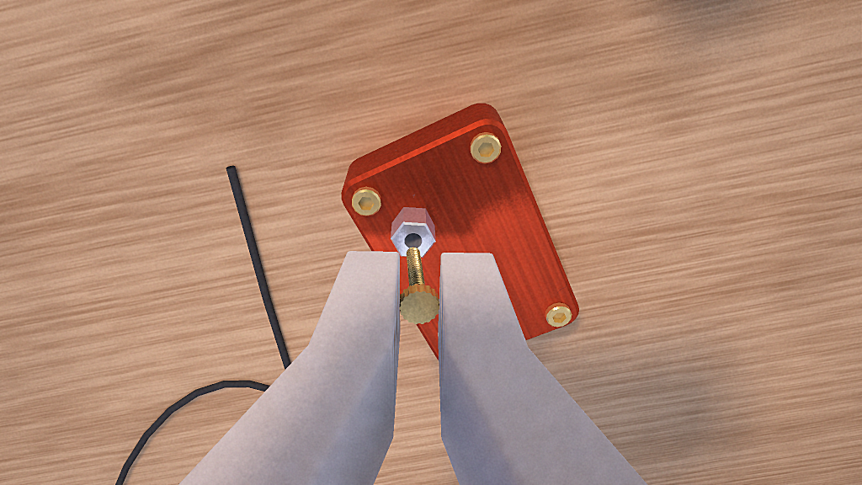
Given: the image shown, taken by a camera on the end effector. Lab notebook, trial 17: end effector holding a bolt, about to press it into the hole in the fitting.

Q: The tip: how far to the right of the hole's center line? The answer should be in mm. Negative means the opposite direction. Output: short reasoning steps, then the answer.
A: Tip at [413, 253], hole at [413, 241]
Gap along the axis ≈ 4.3 mm
Pushed straight in, it lands at [413, 243]
Its miss has a component of 0.0 px to the right
Scale that way ≈ 4.67 px/mm
Offset = 0.0 / 4.67 = 0.0 mm
Answer: 0.0
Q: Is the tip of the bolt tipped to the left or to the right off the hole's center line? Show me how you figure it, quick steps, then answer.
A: Tip at [413, 253]
10 mm back along its center line: [416, 279]
If it were straight, that would be at [413, 279]
The difference has a component of 3.3 px to the right
At about 5.23 px/mm, that's 3.3 / 5.23 = 0.6 mm
Its tail end leans asin(0.6 / 10) = 3° that way, so its tip points to the left
Answer: Left
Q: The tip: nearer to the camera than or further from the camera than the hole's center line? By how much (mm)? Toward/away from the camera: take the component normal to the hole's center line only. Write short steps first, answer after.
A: Tip at [413, 253], hole at [413, 241]
Gap along the axis ≈ 4.3 mm
Pushed straight in, it lands at [413, 243]
Its miss has a component of 2.0 px further from the camera
Scale that way ≈ 4.08 px/mm
Offset = 2.0 / 4.08 = 0.5 mm
Answer: Further, 0.5 mm
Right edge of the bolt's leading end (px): [420, 252]
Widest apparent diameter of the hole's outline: 18 px
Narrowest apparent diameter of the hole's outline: 15 px
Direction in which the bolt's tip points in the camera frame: [-0.09, -0.49, 0.87]
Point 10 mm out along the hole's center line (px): [413, 265]
